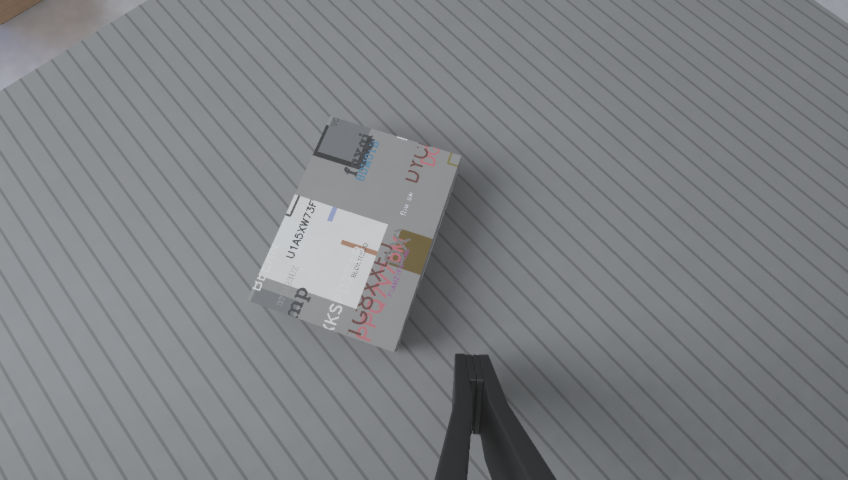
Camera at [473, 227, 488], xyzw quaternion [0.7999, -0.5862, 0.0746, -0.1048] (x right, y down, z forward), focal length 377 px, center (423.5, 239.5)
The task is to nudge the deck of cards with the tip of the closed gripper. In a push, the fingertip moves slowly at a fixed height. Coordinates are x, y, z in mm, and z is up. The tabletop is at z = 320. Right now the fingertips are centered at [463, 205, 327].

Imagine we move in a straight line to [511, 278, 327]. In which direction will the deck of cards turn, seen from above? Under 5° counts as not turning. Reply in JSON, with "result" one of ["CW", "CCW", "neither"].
{"result": "CW"}

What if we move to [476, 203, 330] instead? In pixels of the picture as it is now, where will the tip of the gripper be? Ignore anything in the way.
[484, 350]
